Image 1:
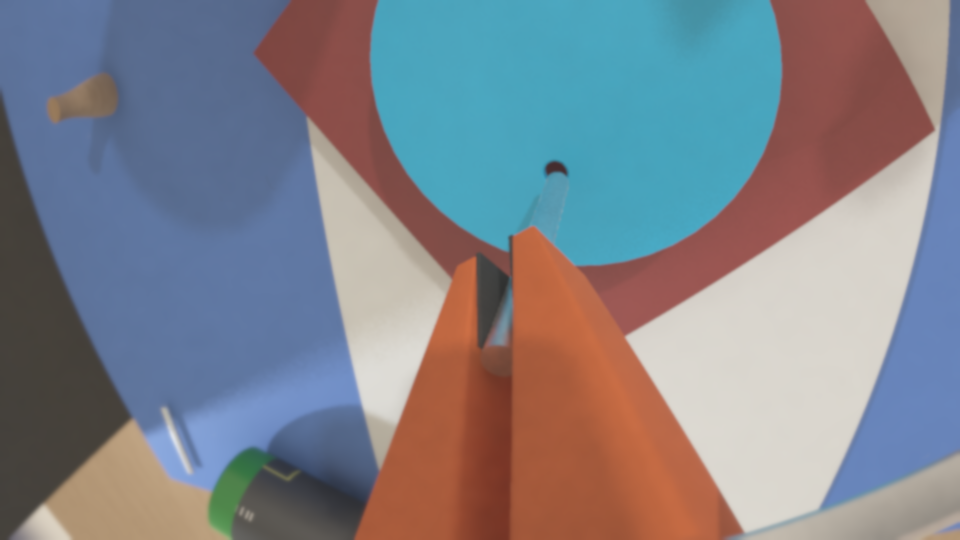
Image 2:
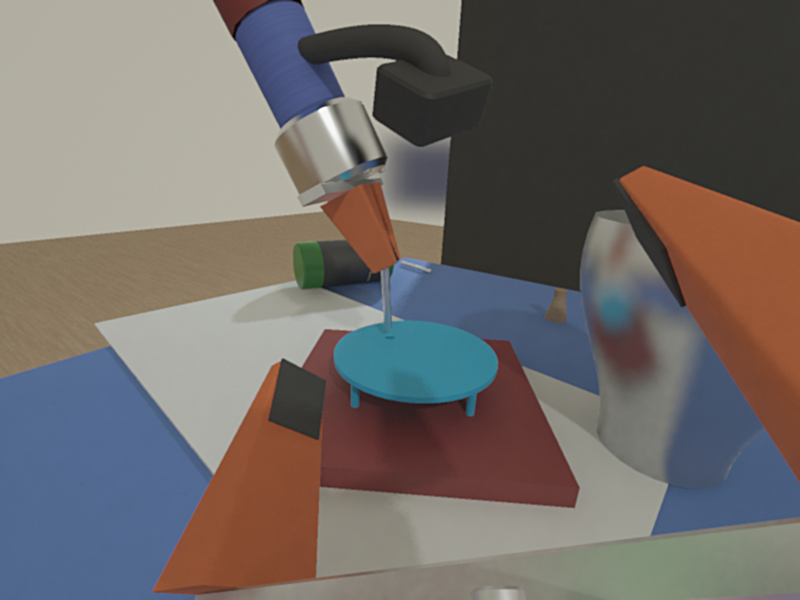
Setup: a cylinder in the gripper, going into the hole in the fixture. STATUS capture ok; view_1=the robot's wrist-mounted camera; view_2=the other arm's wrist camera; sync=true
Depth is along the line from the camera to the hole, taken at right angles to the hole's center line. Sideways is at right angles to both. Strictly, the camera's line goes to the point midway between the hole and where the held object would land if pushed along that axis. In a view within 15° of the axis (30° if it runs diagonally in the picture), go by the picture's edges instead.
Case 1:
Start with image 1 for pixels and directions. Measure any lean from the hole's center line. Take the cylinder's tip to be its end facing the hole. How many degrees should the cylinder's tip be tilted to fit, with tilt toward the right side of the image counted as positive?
3.7°
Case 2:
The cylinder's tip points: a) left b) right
a
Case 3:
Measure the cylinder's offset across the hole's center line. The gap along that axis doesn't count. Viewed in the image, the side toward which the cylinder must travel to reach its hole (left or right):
Left
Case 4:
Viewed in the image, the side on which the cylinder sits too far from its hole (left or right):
Right
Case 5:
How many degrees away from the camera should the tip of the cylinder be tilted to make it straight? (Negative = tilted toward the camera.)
2.8°
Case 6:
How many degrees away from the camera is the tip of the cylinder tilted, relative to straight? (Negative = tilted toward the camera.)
-2.8°
